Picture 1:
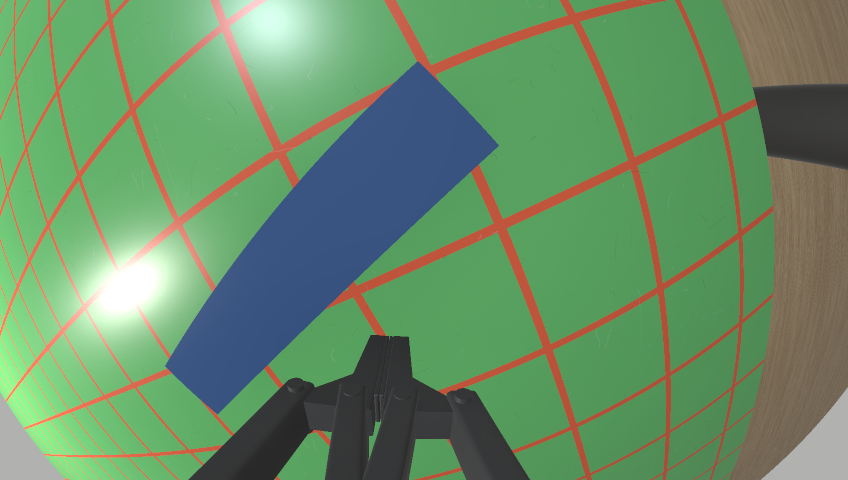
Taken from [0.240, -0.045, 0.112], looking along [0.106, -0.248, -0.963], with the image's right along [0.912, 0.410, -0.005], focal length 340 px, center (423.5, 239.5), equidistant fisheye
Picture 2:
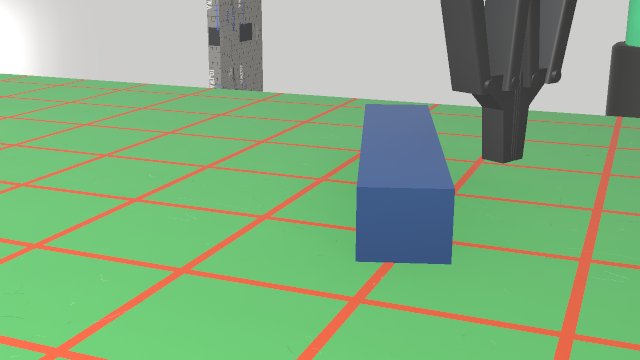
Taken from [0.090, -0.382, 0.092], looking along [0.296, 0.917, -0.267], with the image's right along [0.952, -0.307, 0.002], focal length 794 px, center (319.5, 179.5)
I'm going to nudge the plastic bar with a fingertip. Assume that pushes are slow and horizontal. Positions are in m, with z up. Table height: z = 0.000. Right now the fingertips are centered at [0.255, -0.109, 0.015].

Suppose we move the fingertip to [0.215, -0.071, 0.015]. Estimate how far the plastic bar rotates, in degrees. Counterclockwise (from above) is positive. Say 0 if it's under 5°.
26
